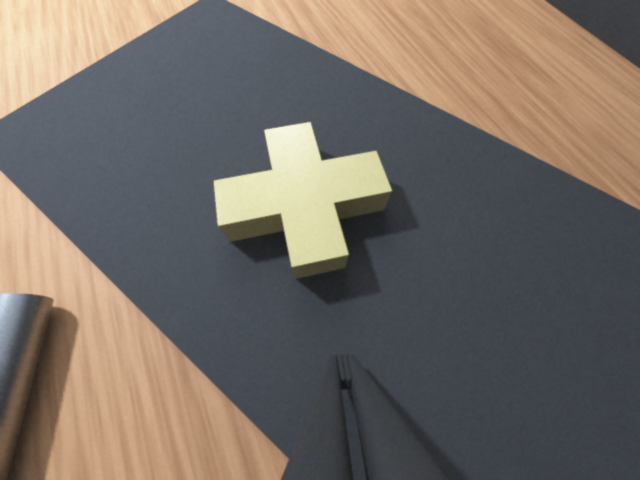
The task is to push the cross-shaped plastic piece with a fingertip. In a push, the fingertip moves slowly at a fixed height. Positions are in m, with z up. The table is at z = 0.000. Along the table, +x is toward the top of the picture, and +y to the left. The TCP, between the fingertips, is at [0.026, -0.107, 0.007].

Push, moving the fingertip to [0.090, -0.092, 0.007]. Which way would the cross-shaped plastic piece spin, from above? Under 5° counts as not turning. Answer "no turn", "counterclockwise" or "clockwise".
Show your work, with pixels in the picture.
The push goes from [341, 358] to [309, 228].
In the picture, it goes mostly up.
The center of mass is at [303, 196].
The push's line passes through the center of mass.
Pushing up, through the center of mass, slides it with almost no turn.
Answer: no turn
